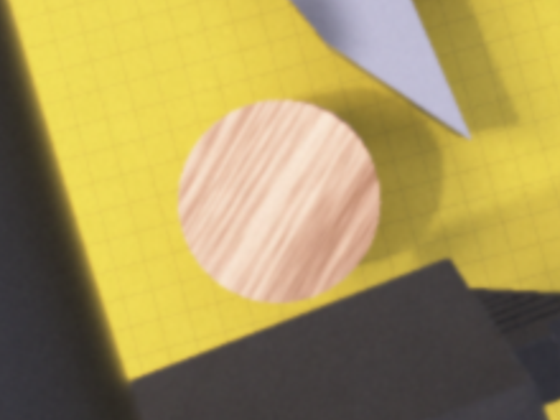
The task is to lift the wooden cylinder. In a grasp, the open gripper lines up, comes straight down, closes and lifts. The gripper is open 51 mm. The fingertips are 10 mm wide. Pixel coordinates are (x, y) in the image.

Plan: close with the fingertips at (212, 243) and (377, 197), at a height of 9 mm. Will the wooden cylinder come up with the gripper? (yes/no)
no
